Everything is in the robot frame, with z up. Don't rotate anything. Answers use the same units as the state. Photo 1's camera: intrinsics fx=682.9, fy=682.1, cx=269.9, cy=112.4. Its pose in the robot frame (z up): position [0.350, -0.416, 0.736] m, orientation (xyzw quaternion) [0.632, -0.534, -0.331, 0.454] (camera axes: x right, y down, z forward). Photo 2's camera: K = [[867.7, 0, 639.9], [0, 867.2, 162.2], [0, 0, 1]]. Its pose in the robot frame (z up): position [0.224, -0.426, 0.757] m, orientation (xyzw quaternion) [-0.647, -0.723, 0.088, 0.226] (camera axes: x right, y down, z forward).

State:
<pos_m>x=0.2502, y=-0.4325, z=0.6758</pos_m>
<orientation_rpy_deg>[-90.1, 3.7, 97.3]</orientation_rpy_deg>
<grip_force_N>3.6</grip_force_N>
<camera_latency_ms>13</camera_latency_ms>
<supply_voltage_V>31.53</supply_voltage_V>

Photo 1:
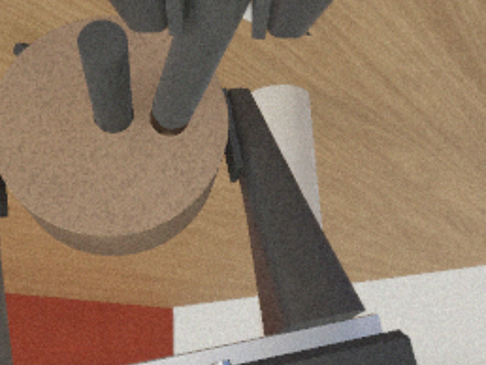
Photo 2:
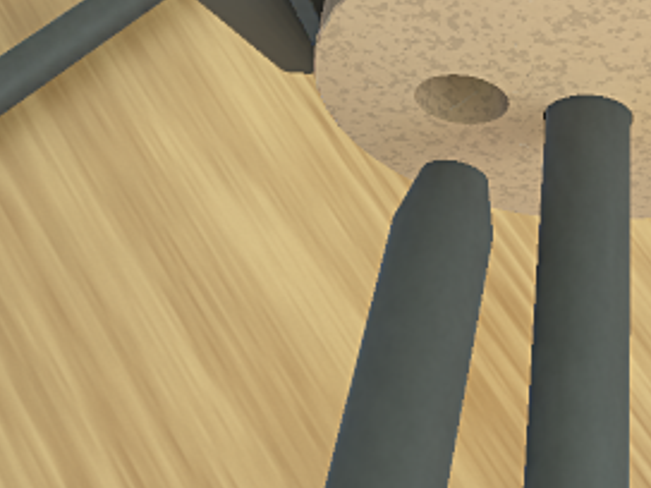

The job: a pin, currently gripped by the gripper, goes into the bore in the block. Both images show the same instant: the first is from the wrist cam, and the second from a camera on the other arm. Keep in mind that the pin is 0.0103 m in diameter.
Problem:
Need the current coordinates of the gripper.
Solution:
x=0.2502, y=-0.4325, z=0.6758
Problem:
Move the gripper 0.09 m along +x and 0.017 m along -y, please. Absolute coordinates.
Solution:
x=0.3402, y=-0.4495, z=0.6758
